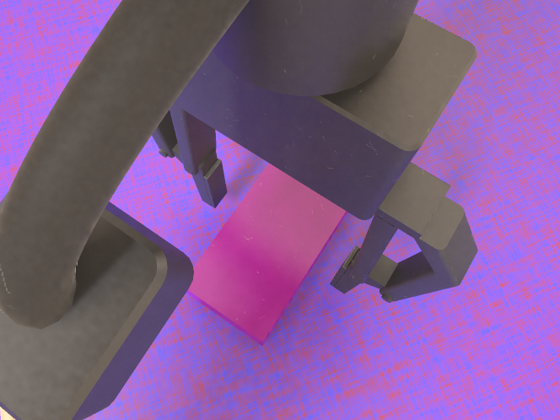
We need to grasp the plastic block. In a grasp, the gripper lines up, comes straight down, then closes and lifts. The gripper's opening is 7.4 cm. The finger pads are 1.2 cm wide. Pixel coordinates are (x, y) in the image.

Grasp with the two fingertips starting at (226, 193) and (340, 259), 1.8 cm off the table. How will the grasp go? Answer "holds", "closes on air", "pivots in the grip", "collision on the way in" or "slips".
holds
